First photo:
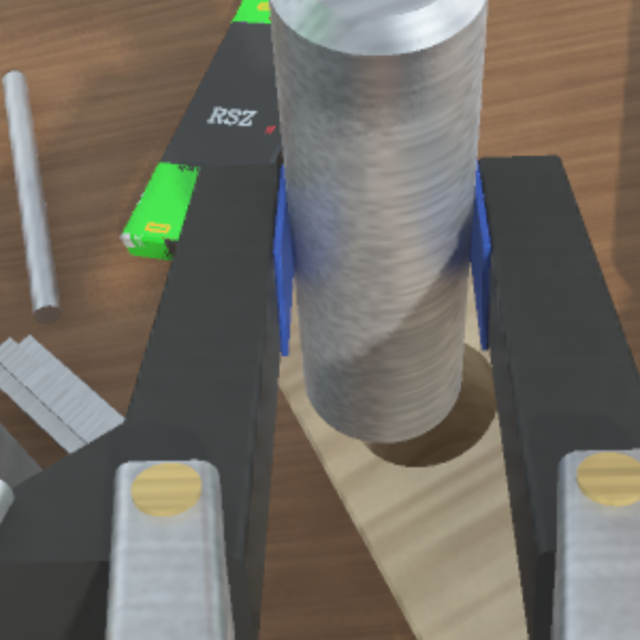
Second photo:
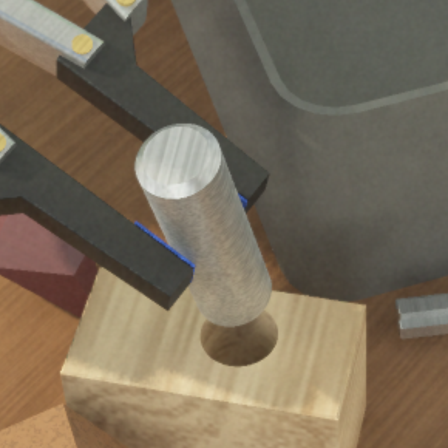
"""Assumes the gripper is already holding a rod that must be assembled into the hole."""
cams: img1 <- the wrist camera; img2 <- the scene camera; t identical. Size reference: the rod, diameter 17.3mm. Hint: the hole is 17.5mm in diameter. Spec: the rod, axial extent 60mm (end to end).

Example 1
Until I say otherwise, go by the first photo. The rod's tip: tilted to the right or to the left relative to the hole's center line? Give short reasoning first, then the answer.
Tip at (382, 384)
50 mm back along its center line: (379, 56)
If it were straight, that would be at (239, 74)
The difference has a component of 134.5 px to the right
At about 12.04 px/mm, that's 134.5 / 12.04 = 11.2 mm
Its upper end leans asin(11.2 / 50) = 13° that way, so its tip points to the left
Answer: left
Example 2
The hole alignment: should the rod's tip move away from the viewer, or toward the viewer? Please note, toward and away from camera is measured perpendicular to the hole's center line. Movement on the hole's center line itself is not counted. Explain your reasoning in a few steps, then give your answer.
The first photo: tip at (382, 384), hole at (424, 400)
The second photo: tip at (235, 295), hole at (239, 334)
Let g be the gap along the axis, d the offset away from the first photo's camera, and s the offset to the right in the first photo
s ≈ -3.6 mm
In the first photo it looks 3.4 mm out along the axis: 0.55 g + 0.84 d + 0.02 s = 3.4
In the second photo it looks 8.7 mm out along the axis: 0.6 g - 0.32 d - 0.73 s = 8.7
Solving: g = 9.1 mm, d = -1.8 mm
Answer: away
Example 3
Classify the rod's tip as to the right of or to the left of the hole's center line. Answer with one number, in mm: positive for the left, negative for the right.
3.6
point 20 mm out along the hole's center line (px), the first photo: (383, 303)
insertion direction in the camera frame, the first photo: [0.26, 0.60, 0.76]
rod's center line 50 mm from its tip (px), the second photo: (187, 182)
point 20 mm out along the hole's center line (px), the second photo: (234, 278)
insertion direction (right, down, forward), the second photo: [0.03, 0.71, 0.70]
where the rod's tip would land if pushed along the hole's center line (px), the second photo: (237, 320)
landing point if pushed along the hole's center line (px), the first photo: (401, 424)
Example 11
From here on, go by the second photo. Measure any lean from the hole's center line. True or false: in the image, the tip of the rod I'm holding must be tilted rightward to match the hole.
False
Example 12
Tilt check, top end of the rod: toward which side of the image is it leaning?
Left
